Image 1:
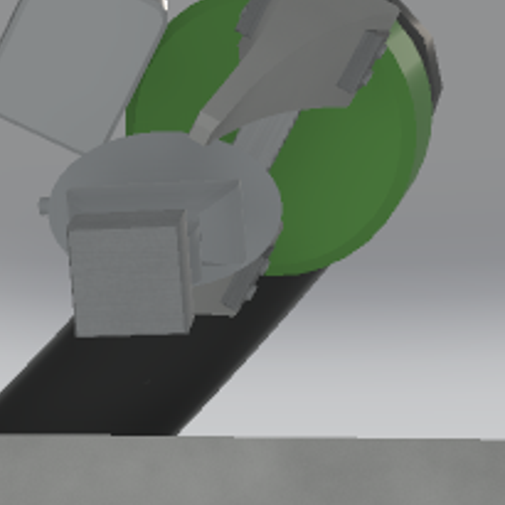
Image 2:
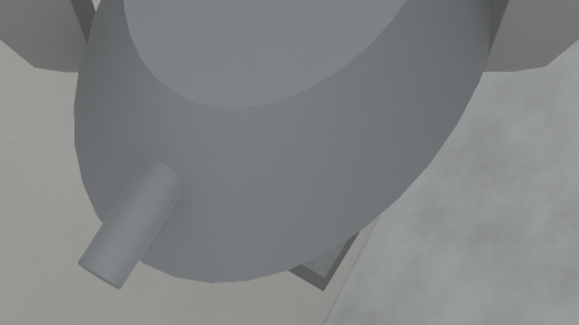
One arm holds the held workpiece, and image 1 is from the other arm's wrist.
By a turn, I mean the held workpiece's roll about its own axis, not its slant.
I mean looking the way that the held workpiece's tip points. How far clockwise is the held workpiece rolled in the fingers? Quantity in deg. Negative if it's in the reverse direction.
+31.3
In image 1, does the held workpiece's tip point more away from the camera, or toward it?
Toward
